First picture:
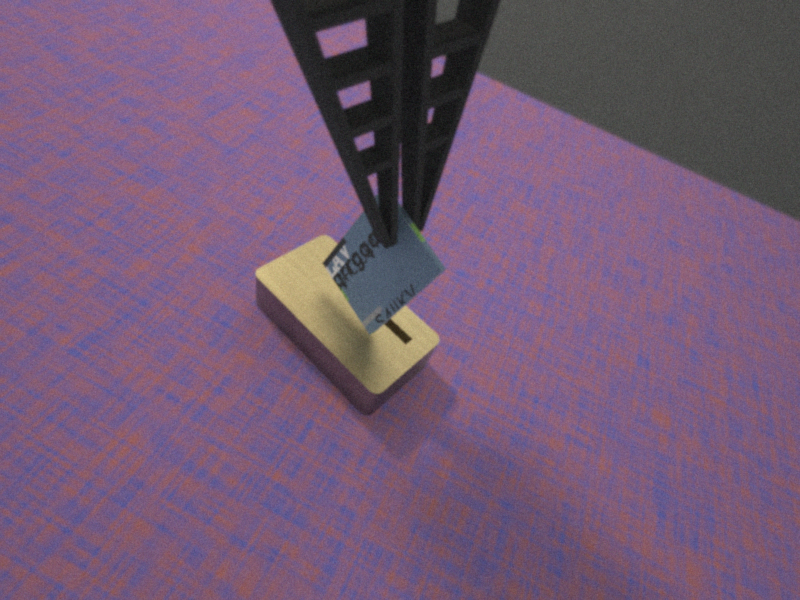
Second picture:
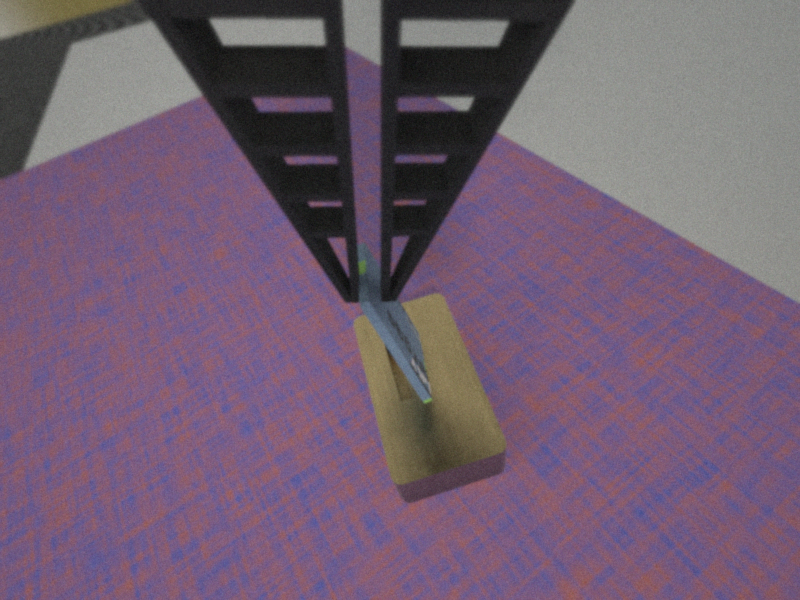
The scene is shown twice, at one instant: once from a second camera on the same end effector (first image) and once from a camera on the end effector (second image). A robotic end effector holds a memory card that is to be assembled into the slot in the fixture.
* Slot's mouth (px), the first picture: (378,312)
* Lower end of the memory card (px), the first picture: (348,297)
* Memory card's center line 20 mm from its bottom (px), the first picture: (386,257)
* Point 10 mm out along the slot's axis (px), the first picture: (385,291)
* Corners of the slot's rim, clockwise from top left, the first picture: (344,287), (352,282), (412,339), (405,344)
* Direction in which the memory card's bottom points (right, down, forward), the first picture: [-0.55, 0.50, 0.67]
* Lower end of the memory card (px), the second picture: (421,366)
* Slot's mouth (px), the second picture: (394,359)
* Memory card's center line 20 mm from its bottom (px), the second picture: (387,310)
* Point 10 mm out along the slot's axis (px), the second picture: (388,338)
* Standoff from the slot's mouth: 4.4 mm
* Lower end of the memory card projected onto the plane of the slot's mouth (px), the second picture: (423,375)
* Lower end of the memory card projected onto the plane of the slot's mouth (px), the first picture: (345,307)

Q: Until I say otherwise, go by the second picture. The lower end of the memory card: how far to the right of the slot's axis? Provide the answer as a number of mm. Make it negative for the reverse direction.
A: 6.4

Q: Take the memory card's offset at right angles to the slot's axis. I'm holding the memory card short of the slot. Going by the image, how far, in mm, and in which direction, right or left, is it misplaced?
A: 6.4 mm, right

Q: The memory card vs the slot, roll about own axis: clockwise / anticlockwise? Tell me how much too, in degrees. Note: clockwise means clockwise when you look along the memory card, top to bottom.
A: Clockwise, 5 degrees

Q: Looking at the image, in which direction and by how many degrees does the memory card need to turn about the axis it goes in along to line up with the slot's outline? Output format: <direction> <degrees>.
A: counterclockwise 5

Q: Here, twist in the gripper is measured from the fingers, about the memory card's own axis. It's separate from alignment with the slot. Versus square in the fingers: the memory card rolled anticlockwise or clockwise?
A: Anticlockwise

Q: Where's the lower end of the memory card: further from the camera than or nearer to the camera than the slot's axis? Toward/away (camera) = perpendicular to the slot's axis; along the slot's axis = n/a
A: Nearer

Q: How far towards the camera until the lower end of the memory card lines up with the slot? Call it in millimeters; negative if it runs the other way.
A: -6.8

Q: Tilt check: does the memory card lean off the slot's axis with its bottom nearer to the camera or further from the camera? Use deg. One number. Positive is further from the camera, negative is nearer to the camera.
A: -15

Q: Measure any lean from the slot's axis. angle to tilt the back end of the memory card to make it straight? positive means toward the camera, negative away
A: +15°

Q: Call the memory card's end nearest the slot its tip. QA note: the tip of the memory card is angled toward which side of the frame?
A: Right
